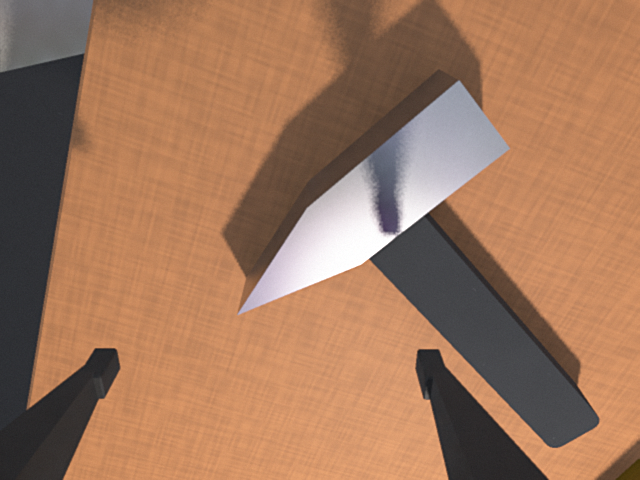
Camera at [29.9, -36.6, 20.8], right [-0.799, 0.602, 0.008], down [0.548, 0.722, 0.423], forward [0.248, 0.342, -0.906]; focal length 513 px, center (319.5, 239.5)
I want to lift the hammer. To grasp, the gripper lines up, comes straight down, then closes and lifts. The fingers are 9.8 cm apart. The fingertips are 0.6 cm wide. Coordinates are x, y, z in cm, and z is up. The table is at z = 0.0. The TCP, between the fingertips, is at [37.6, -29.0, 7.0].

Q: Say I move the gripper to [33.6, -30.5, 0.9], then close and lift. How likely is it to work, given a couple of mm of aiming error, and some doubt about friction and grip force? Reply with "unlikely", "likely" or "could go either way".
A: could go either way

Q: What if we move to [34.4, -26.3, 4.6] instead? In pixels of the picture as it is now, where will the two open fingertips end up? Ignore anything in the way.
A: [254, 320] and [514, 321]

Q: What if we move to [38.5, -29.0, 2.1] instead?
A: [146, 294] and [378, 295]
